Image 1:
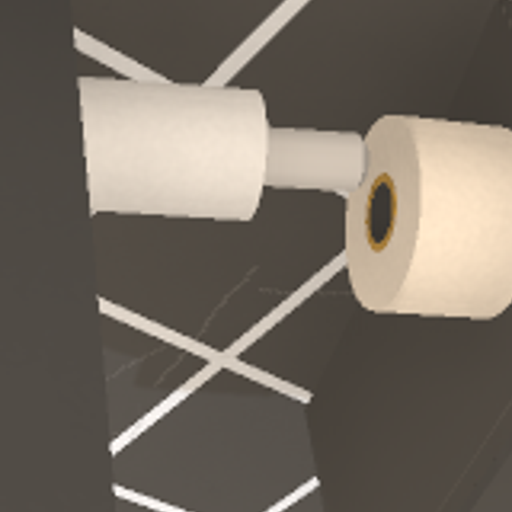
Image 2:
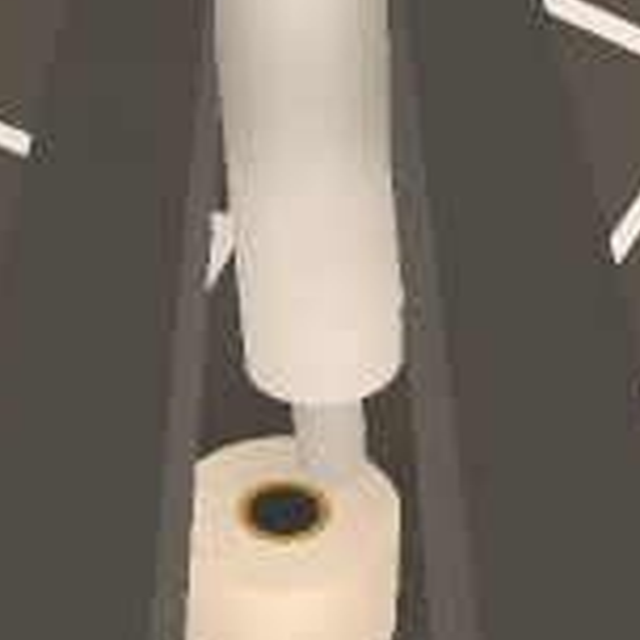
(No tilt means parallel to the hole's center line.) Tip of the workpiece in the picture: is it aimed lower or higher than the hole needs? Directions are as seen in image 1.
higher
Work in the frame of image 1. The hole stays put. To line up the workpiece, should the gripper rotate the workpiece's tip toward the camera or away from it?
Rotate the tip 3.9° away from the camera.
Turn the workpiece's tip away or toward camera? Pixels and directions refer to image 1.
away
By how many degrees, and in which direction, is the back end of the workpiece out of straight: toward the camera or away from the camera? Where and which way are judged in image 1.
3.9°, away from the camera
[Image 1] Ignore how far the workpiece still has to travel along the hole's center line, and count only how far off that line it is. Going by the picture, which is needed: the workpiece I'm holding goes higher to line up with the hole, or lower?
lower
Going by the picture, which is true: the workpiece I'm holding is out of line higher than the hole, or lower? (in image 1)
higher
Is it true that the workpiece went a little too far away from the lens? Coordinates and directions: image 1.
No
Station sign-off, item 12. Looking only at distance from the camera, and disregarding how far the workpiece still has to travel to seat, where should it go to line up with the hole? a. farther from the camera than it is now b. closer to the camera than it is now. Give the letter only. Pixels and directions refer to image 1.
a
